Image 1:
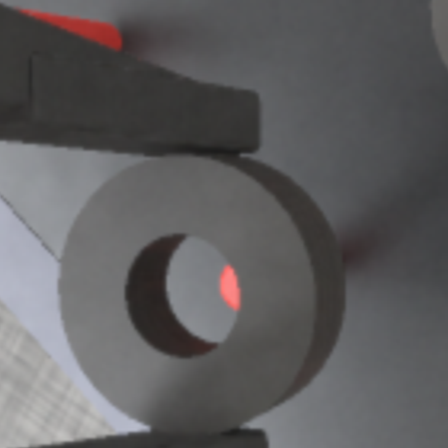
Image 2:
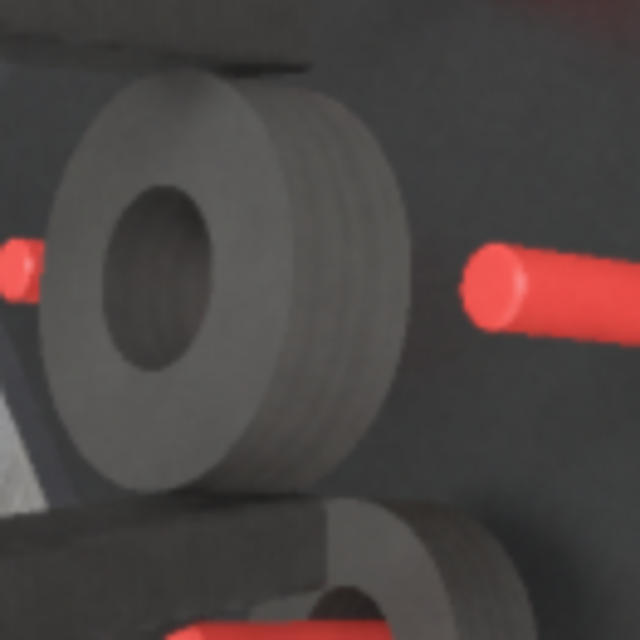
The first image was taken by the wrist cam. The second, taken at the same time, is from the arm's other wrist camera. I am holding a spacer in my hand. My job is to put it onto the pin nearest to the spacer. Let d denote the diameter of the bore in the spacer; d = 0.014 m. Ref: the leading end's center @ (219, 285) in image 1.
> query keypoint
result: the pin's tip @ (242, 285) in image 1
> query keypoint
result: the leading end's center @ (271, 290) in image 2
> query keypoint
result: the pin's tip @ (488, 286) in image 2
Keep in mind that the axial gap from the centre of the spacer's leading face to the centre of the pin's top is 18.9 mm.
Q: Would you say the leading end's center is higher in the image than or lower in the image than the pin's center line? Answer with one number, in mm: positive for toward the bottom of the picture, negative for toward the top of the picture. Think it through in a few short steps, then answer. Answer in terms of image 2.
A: Leading end at (271, 290), pin at (488, 286)
Gap along the axis ≈ 18.9 mm
Pushed straight on, it lands at (446, 309)
Its miss has a component of 28.4 px toward the bottom of the picture
Scale that way ≈ 12.13 px/mm
Offset = 28.4 / 12.13 = 2.3 mm
Answer: +2.3

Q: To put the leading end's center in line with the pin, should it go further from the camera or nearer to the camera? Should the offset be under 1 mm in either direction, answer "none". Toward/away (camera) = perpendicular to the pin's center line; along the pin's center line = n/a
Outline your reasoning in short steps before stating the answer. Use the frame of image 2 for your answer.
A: Image 2: leading end at (271, 290), pin at (488, 286)
Image 1: leading end at (219, 285), pin at (242, 285)
Let g be the gap along the axis, d the offset away from image 2's camera, and s the offset downward in image 2
s ≈ 2.3 mm
In image 2 it looks 16.4 mm out along the axis: 0.7 g + 0.71 d - 0.01 s = 16.4
In image 1 it looks 2.6 mm out along the axis: 0.38 g - 0.87 d - 0.3 s = 2.6
Solving: g = 18.9 mm, d = 4.5 mm
Answer: nearer
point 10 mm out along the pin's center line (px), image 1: (213, 293)
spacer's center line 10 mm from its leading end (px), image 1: (185, 294)
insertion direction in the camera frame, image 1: [0.45, -0.07, 0.89]
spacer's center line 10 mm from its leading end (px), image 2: (169, 279)
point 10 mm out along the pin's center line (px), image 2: (398, 275)
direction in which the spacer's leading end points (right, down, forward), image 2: [0.81, 0.11, 0.57]
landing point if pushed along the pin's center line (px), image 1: (274, 270)
